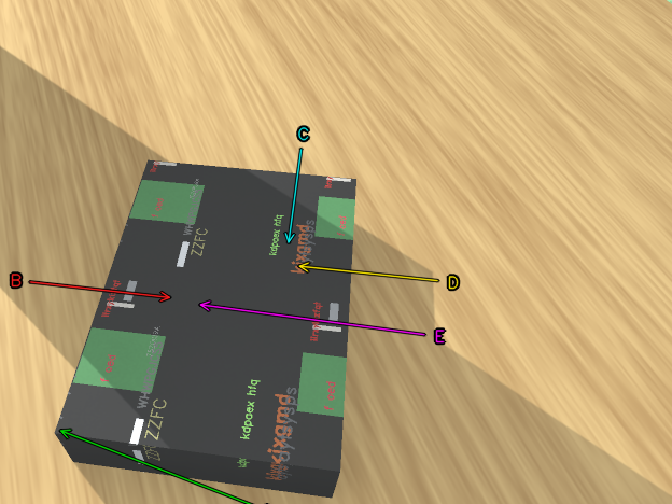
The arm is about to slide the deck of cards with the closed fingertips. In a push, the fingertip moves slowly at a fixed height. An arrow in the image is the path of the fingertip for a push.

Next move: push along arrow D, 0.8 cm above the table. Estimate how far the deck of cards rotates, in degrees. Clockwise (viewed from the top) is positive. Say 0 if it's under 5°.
-10
